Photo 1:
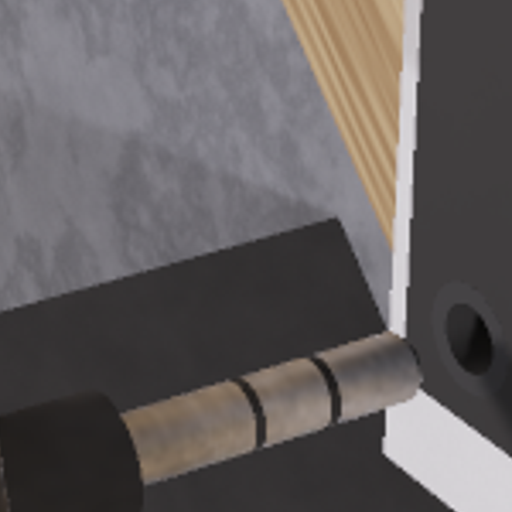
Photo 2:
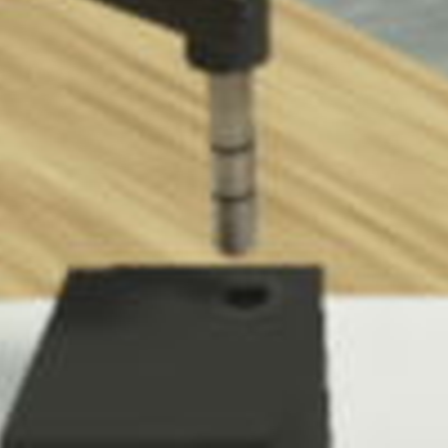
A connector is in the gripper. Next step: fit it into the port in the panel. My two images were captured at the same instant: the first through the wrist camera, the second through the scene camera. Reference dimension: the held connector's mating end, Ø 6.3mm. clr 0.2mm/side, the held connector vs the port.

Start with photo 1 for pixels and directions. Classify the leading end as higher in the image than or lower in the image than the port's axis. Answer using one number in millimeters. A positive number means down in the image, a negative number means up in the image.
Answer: 0.4

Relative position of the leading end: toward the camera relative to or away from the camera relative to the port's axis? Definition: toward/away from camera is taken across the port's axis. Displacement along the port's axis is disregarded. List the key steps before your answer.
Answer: Photo 1: leading end at [407, 363], port at [469, 339]
Photo 2: leading end at [235, 249], port at [247, 296]
Let g be the gap along the axis, d the offset away from photo 1's camera, and s the offset downward in photo 1
s ≈ 0.4 mm
In photo 1 it looks 5.8 mm out along the axis: 0.84 g + 0.55 d = 5.8
In photo 2 it looks -1.2 mm across the axis (right is positive): 0.9 d - 0.43 s = -1.2
Solving: g = 7.7 mm, d = -1.1 mm
So: toward
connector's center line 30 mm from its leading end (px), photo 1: [109, 456]
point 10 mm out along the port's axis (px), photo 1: [377, 367]
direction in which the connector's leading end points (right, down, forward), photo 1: [0.91, -0.23, 0.34]
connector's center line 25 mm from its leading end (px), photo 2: [229, 88]
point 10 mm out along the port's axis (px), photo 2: [243, 233]
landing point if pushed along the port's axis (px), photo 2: [238, 298]
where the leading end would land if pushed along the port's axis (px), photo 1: [477, 341]
